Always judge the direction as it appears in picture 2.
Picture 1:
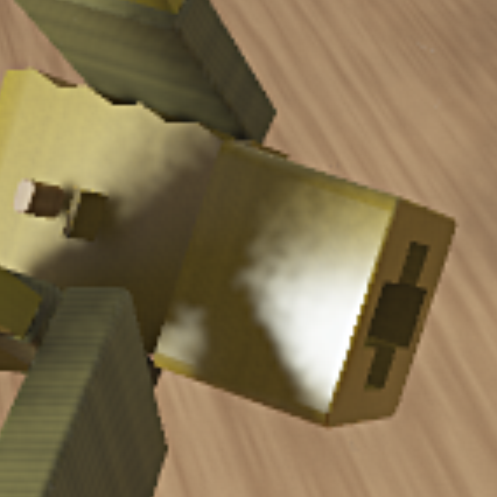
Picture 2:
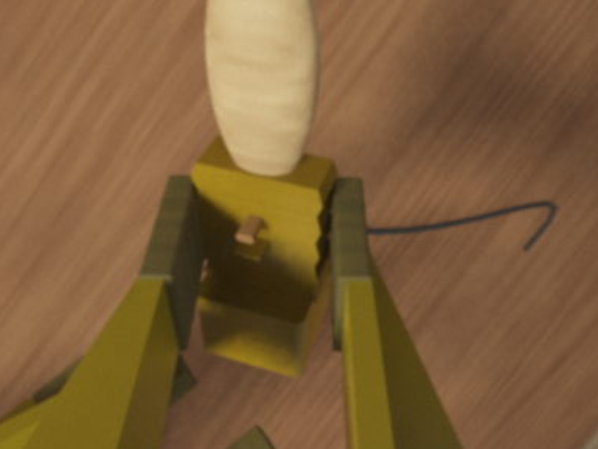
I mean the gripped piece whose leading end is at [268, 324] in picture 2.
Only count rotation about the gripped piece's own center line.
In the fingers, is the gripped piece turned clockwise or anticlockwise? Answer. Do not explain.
clockwise
